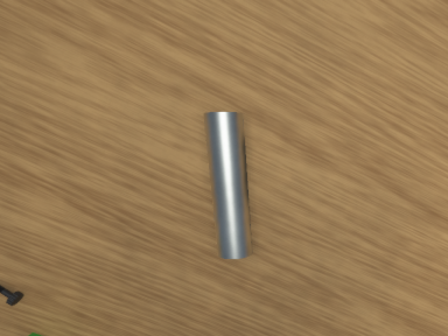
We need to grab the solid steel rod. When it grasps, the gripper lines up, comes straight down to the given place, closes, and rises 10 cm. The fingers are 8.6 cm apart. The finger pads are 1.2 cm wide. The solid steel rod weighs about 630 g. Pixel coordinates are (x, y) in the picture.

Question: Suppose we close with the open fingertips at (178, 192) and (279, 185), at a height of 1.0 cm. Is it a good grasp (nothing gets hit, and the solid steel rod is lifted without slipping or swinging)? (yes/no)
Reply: yes
